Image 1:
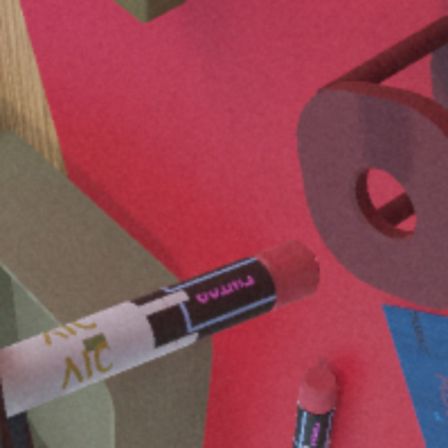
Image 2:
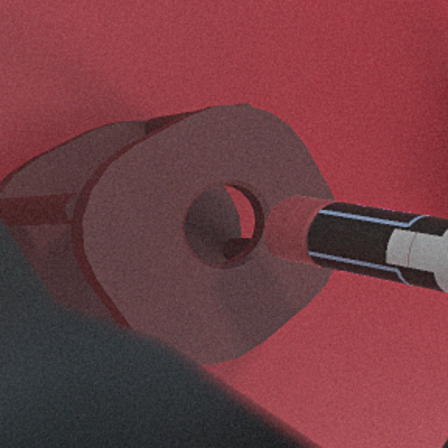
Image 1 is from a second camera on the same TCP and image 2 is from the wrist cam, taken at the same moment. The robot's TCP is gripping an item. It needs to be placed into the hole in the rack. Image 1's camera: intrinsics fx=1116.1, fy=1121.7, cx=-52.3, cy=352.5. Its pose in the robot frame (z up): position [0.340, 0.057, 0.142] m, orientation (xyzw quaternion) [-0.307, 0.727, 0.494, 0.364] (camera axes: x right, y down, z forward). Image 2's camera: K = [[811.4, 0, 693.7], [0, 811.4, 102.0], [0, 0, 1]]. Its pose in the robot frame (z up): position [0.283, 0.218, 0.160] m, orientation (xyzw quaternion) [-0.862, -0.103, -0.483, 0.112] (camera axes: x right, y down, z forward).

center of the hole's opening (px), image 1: [381, 206]

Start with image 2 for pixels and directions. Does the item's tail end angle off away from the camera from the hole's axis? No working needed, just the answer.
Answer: yes

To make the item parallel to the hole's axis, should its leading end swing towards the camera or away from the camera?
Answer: away
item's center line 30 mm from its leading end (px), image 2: [430, 251]
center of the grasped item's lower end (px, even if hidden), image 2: [288, 226]
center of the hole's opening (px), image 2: [228, 223]
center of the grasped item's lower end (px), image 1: [303, 266]
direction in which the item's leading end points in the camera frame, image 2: [-0.91, -0.06, 0.41]
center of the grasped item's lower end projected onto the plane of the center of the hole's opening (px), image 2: [217, 228]
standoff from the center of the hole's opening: 21.0 mm

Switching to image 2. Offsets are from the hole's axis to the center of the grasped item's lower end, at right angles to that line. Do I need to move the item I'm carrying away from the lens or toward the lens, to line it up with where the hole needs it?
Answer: I need to move it away from the lens.
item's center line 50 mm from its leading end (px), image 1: [61, 360]
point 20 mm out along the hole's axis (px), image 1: [298, 258]
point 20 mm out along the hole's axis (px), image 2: [296, 221]
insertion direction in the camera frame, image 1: [0.83, -0.49, 0.25]
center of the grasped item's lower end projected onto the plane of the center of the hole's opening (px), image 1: [390, 211]

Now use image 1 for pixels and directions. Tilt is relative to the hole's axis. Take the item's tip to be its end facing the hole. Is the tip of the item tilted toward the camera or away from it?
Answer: away

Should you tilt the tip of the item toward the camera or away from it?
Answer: toward
